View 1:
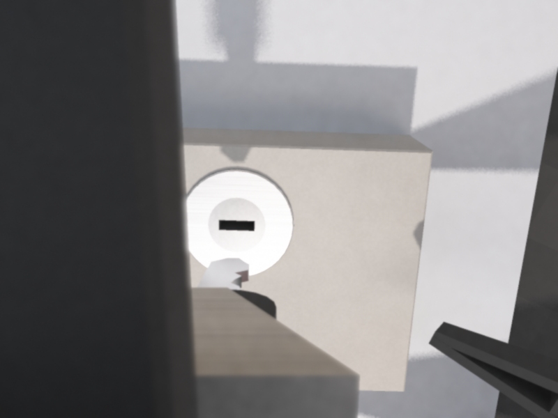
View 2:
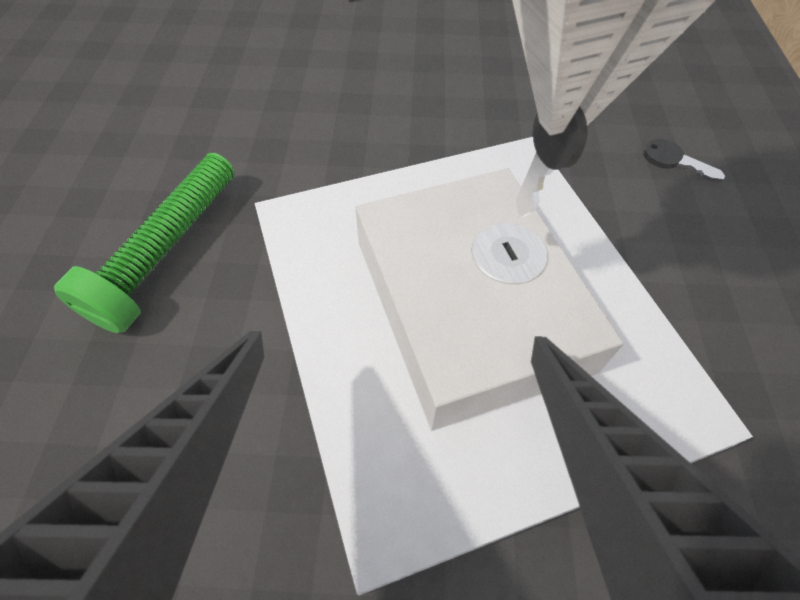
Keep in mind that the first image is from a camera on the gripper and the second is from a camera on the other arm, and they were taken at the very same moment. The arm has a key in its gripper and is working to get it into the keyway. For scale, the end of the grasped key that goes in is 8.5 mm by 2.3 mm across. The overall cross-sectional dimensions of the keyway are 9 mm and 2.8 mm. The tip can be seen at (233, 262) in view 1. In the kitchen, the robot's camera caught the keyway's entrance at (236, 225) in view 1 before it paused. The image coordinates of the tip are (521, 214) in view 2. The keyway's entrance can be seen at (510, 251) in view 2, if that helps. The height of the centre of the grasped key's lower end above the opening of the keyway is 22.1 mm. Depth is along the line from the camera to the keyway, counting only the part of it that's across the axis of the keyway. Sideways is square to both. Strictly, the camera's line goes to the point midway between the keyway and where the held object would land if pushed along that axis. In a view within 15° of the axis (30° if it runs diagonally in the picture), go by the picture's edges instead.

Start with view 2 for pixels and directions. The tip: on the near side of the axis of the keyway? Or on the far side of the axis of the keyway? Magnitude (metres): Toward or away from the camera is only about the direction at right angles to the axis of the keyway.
Near side, 0.0013 m

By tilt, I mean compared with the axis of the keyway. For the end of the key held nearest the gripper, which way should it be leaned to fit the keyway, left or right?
left

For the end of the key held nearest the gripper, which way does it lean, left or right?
right

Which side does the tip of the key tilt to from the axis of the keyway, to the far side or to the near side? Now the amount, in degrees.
Near side, 5.4°

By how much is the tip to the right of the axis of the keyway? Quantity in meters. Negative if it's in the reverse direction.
0.0000

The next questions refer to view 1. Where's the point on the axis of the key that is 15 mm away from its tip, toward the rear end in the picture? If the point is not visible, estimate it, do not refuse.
(225, 284)

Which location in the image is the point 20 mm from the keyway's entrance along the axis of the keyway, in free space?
(229, 255)

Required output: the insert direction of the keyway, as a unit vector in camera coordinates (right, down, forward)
[0.00, -0.29, 0.96]

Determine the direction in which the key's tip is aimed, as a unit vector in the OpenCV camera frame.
[0.01, -0.17, 0.99]

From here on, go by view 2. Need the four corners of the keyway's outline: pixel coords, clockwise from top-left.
(501, 243), (508, 241), (518, 259), (511, 261)

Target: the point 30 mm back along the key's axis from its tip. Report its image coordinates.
(555, 140)

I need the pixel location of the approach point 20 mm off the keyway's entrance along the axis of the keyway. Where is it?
(521, 215)

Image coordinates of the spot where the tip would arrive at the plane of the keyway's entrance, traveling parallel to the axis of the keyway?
(509, 253)

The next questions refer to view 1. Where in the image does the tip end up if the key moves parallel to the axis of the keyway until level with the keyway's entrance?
(240, 228)
